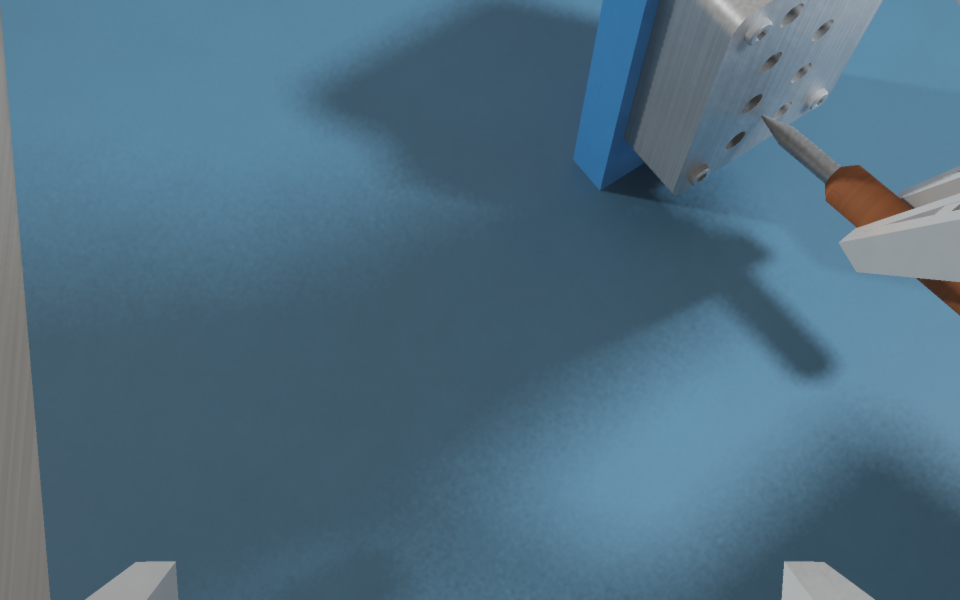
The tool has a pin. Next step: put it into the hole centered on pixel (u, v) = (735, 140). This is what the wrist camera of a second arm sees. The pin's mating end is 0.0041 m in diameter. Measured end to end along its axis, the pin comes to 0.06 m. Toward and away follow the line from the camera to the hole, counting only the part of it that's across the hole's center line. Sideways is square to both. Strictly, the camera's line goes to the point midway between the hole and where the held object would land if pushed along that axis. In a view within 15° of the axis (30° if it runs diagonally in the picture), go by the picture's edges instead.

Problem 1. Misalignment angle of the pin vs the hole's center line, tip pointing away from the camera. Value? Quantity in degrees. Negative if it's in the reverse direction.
1

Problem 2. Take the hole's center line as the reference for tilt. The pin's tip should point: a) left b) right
b

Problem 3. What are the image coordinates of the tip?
x=762, y=115

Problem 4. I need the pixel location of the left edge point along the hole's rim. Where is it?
x=726, y=148

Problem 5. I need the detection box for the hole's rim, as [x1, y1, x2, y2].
[726, 131, 745, 149]

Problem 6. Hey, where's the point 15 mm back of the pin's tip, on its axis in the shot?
x=823, y=167

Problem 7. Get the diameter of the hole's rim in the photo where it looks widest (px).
25

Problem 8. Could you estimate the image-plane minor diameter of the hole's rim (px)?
7

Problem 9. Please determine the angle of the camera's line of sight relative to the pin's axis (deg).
73

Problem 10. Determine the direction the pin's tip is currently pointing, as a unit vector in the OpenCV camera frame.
[-0.63, -0.68, 0.36]

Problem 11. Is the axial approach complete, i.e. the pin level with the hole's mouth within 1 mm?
Yes

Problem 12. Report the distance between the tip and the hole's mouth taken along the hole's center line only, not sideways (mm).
0.2

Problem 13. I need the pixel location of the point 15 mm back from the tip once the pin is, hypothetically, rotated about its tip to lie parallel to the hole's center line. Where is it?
x=817, y=173

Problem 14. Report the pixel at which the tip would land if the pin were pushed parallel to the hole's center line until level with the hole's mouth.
x=761, y=115
